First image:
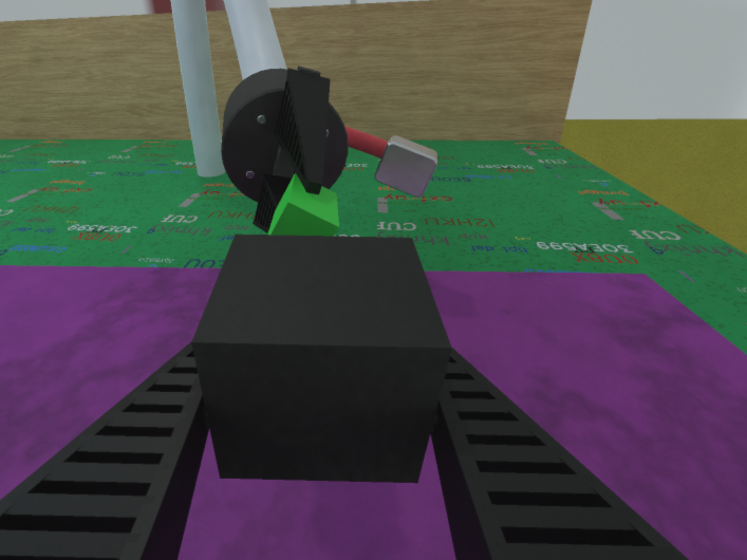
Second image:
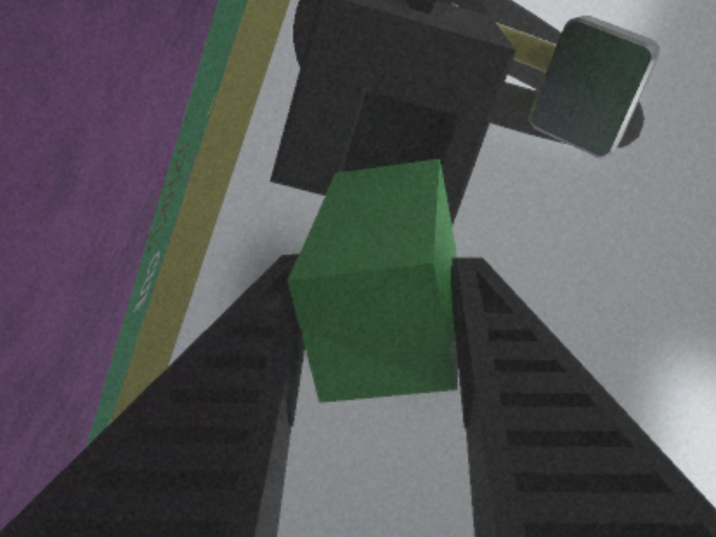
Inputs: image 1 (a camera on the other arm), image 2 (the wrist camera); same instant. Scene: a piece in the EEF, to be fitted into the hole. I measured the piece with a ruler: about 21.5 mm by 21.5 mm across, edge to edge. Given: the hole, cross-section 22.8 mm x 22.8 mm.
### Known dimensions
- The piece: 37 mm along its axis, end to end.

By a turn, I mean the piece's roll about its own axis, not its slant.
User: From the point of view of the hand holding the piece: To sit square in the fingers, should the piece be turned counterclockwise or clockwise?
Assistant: Clockwise
